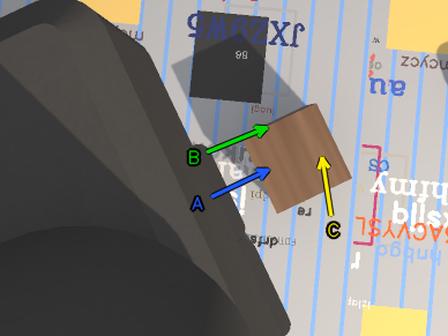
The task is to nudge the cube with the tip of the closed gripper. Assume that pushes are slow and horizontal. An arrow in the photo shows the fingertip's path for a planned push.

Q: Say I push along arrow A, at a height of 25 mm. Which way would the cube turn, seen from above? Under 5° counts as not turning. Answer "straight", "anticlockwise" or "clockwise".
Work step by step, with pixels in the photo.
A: The push goes from (212, 196) to (267, 170).
In the photo, it goes mostly right.
The center of mass is at (292, 155).
The push's line passes through the center of mass.
Pushing right, through the center of mass, slides it with almost no turn.
Answer: straight
